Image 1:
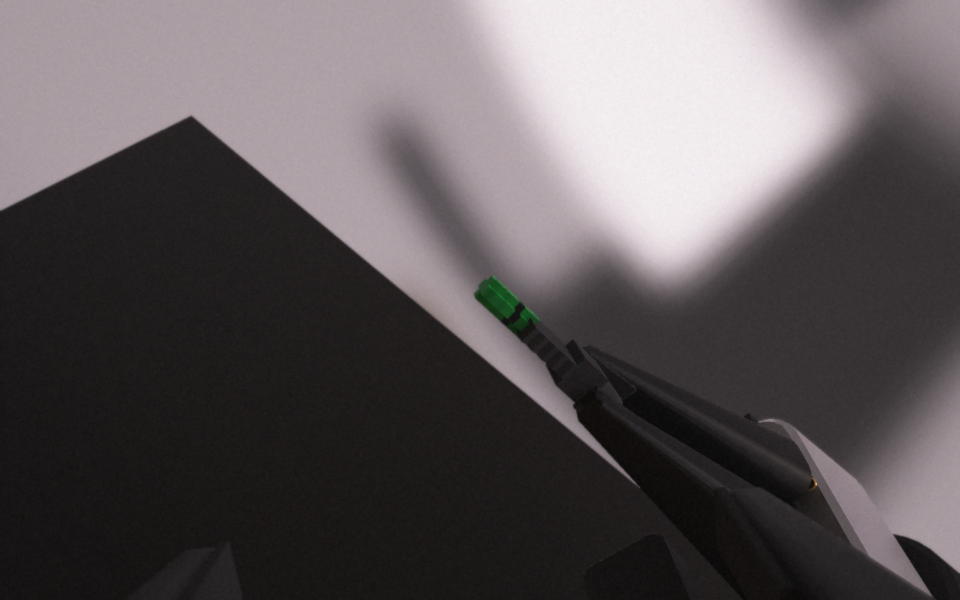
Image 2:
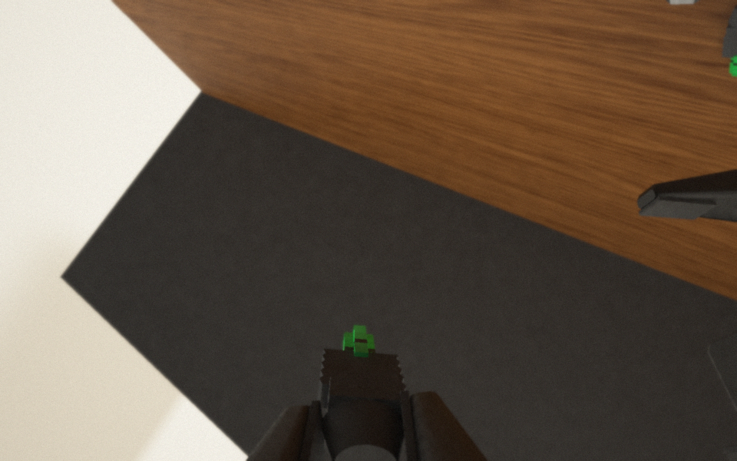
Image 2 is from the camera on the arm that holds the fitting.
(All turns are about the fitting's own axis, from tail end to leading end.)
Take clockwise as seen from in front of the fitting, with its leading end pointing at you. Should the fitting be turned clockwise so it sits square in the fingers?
yes
